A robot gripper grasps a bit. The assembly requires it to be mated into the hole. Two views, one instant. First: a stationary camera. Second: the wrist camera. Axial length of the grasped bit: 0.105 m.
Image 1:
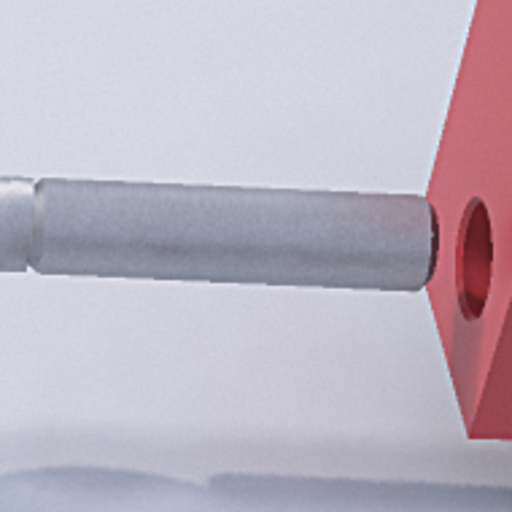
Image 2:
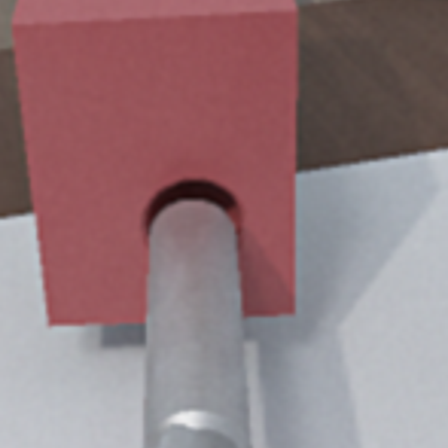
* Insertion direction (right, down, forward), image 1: [1.00, 0.03, -0.03]
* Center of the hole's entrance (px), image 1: (473, 259)
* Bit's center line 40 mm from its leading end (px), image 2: (196, 418)
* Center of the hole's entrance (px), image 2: (194, 225)
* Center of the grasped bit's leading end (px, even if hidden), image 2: (192, 234)
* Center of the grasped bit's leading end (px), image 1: (428, 243)
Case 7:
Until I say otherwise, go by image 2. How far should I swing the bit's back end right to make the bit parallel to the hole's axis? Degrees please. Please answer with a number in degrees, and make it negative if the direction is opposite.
1
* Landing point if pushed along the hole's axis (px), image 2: (191, 213)
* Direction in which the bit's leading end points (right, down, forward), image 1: [1.00, 0.05, -0.04]
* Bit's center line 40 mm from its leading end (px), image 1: (90, 228)
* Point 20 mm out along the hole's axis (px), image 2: (198, 304)
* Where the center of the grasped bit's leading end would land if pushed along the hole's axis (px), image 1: (476, 245)
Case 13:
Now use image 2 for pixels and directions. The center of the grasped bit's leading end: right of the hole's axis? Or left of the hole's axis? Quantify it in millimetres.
0 mm
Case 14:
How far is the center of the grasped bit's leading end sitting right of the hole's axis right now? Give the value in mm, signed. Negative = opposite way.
0
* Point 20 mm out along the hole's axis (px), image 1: (304, 253)
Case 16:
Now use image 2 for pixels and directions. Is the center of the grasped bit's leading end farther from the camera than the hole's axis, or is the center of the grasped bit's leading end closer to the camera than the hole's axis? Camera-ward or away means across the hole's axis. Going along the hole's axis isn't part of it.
Closer
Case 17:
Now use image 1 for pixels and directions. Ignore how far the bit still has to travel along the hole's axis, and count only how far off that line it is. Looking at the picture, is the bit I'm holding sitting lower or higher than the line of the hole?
higher
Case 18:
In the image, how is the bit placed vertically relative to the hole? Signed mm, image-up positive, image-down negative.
+2 mm
